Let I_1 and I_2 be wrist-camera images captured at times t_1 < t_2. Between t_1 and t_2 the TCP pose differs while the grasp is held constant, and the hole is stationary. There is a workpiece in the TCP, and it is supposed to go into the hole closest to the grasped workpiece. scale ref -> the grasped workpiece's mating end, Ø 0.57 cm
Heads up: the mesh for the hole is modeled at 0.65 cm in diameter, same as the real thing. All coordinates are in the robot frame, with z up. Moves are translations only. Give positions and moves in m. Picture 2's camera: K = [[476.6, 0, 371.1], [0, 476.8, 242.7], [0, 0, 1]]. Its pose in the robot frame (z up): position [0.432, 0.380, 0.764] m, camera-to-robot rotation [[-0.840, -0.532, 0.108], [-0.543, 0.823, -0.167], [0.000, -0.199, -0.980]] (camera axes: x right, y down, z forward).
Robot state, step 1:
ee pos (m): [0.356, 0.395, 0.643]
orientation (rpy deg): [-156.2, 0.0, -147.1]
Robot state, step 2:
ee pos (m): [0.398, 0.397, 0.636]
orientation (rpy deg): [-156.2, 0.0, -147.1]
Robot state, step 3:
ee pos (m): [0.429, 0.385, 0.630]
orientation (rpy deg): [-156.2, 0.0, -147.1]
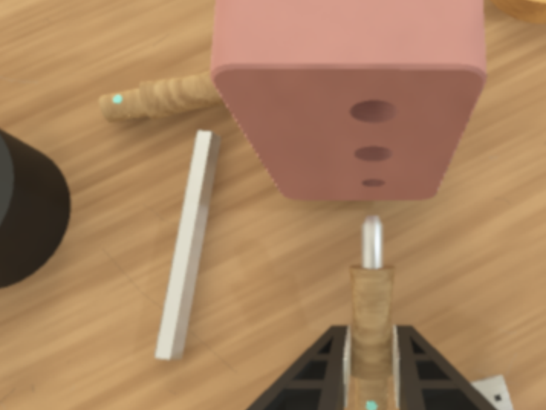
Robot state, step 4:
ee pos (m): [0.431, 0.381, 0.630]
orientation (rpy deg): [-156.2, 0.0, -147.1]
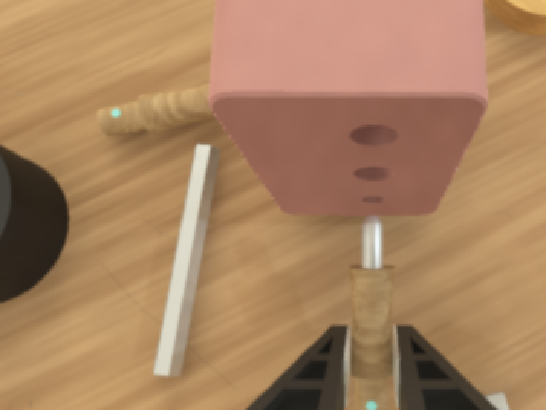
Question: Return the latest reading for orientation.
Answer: [-156.2, 0.0, -147.1]
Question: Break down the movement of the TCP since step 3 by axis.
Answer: [0.002, -0.004, 0.000]
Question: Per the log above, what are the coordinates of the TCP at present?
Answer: [0.431, 0.381, 0.630]
